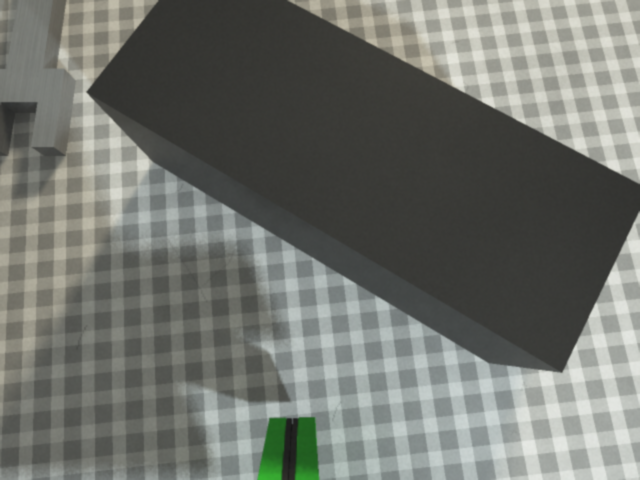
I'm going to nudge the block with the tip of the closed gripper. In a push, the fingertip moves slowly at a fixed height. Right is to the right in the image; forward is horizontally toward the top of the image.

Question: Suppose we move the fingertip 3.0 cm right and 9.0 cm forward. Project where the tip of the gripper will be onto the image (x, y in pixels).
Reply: (384, 150)

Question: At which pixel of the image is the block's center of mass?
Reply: (353, 173)

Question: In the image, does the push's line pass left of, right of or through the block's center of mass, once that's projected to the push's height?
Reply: Right of it

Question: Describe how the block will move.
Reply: It slides, and turns counterclockwise by about 30° (seen from above).
